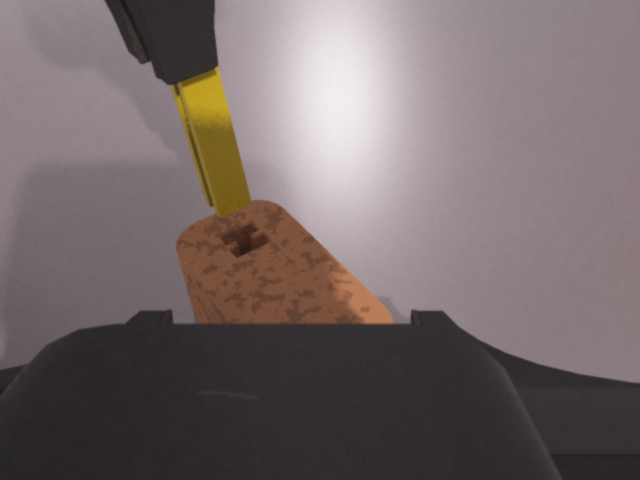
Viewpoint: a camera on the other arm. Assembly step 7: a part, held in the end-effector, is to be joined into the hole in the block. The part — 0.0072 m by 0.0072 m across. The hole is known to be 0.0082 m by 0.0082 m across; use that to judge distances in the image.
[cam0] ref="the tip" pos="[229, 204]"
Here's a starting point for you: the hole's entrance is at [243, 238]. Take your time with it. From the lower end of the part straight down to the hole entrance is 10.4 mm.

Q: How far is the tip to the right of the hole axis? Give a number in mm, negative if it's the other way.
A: -2

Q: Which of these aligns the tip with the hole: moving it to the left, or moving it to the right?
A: right

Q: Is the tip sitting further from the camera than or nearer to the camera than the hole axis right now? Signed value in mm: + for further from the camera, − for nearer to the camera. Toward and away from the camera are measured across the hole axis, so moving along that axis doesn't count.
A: 0

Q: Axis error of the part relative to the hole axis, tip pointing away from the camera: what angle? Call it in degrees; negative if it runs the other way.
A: -4

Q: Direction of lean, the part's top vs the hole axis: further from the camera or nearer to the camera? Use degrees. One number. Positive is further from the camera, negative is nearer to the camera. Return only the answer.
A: 4

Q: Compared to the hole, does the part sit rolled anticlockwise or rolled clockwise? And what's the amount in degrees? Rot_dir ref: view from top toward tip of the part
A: clockwise, 1°

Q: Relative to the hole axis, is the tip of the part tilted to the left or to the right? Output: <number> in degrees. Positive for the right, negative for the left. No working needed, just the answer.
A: 4

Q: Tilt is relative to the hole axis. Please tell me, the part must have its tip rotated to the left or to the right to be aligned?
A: To the left.
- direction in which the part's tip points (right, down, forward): [0.13, 0.76, 0.63]
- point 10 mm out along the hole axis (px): [237, 203]
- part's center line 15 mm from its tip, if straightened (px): [217, 143]
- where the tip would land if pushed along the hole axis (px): [236, 241]
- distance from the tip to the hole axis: 2 mm
